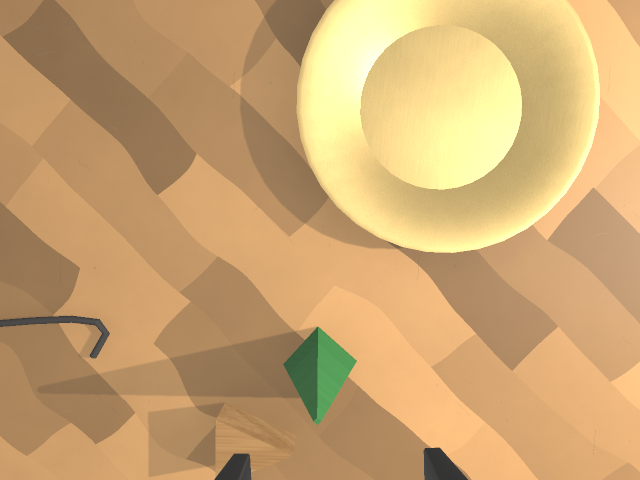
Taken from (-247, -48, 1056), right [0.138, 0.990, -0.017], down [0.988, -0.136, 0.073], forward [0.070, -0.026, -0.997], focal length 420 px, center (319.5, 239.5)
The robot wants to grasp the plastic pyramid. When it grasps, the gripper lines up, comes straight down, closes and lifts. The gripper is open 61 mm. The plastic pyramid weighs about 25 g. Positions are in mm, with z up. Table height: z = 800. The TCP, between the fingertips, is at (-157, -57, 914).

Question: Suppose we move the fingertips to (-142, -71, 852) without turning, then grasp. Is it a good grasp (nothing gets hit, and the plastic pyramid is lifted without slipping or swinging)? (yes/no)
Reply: no

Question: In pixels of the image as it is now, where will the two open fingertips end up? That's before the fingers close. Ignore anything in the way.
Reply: (250, 425) and (371, 421)

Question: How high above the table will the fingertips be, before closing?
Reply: 52 mm

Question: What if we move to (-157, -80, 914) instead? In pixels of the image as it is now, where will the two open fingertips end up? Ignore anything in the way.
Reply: (187, 476) and (359, 471)

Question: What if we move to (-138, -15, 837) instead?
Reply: (359, 404) and (473, 400)

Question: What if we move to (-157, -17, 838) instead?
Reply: (350, 371) and (465, 367)

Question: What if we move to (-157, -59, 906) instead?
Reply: (248, 456) and (412, 451)

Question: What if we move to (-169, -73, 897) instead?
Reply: (213, 417) and (368, 412)
